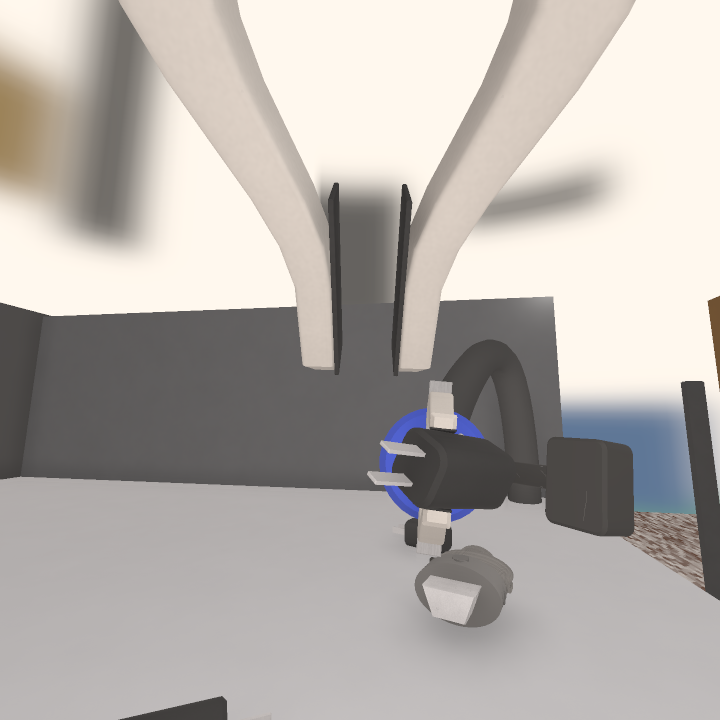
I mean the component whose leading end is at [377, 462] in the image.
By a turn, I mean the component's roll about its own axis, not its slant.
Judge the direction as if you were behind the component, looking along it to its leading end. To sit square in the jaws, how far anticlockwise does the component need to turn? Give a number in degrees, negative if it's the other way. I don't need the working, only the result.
-26.3
